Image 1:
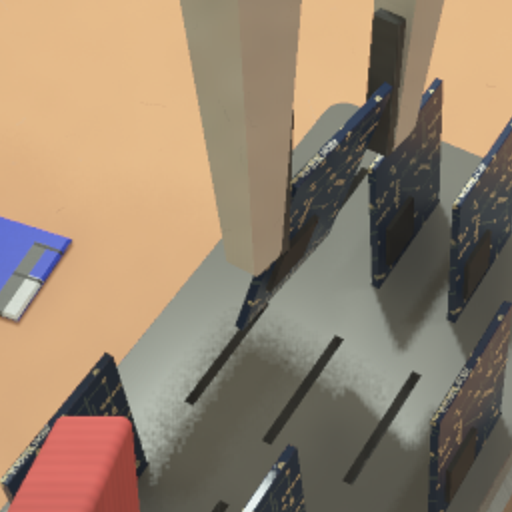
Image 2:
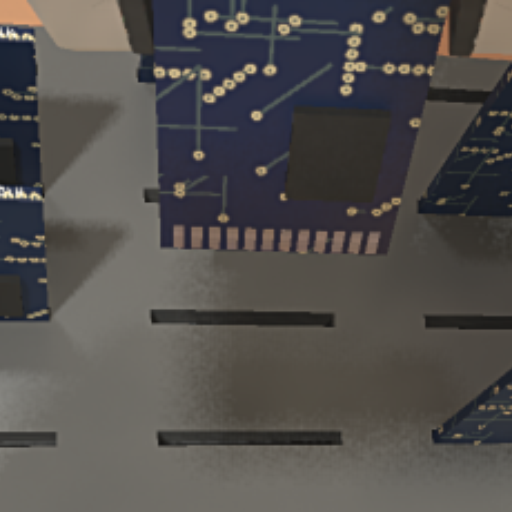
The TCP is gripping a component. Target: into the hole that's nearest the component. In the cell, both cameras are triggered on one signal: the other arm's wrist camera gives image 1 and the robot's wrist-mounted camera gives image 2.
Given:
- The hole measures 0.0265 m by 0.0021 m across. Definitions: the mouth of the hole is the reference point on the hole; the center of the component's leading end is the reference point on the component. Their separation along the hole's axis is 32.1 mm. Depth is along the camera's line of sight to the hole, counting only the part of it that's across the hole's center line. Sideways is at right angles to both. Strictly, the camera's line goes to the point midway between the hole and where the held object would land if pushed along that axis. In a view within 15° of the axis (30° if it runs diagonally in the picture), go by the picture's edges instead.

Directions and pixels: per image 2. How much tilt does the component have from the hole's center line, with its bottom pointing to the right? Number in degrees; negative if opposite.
11
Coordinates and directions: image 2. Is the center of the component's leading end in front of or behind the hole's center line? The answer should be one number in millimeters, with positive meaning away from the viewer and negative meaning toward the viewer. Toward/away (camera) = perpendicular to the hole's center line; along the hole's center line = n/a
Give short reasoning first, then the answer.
Image 2: bottom at [274, 247], hole at [244, 318]
Image 1: bottom at [283, 279], hole at [304, 388]
Let g be the gap along the axis, d the offset away from image 2's camera, and s the offset to the right in image 2
s ≈ 0.0 mm
In image 2 it looks 8.7 mm out along the axis: 0.36 g + 0.93 d = 8.7
In image 1 it looks 19.1 mm out along the axis: 0.52 g - 0.76 d - 0.39 s = 19.1
Solving: g = 32.2 mm, d = -3.1 mm
So: -3.1
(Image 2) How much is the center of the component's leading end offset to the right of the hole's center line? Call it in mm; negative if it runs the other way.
0.0
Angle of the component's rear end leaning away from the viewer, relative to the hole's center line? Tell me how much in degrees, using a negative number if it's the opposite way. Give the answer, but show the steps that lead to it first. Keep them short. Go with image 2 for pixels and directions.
Bottom at [274, 247]
30 mm back along its center line: [298, 29]
If it were straight, that would be at [332, 112]
The difference has a component of 65.2 px away from the viewer
At about 10.28 px/mm, that's 65.2 / 10.28 = 6.3 mm
Its rear end leans asin(6.3 / 30) = 12° that way, so its bottom points toward the viewer
So: 12
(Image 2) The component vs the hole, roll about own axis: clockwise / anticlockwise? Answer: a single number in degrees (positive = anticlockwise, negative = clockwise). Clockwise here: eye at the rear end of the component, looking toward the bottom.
-3
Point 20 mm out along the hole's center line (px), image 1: [297, 330]
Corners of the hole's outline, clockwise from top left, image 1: [335, 334], [344, 339], [271, 445], [261, 440]
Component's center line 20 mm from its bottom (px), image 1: [308, 216]
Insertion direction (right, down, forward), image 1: [-0.03, 0.63, 0.78]
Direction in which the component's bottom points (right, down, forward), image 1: [-0.31, 0.55, 0.77]
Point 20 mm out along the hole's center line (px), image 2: [267, 263]
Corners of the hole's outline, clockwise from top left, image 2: [150, 309], [334, 312], [335, 326], [151, 323]
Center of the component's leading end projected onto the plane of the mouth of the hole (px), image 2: [235, 338]
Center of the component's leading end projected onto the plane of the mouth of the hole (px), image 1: [294, 376]
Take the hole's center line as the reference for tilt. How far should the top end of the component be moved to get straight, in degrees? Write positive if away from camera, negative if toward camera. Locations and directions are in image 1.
+6°
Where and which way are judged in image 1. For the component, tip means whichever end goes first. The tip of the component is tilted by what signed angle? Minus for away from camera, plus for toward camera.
-6°
